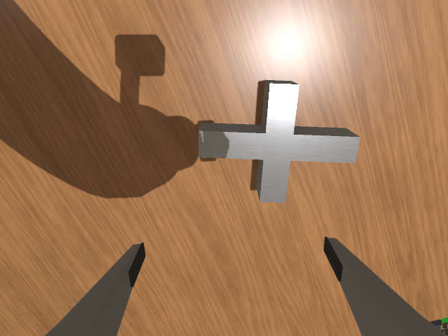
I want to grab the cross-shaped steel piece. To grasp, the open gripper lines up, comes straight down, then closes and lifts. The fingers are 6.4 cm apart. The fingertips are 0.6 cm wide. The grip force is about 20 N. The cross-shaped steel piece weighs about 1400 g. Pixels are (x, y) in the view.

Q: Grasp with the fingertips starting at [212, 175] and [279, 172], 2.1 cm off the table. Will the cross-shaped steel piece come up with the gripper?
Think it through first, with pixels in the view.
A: Way in: a finger hits the cross-shaped steel piece at [282, 180].
Answer: No.
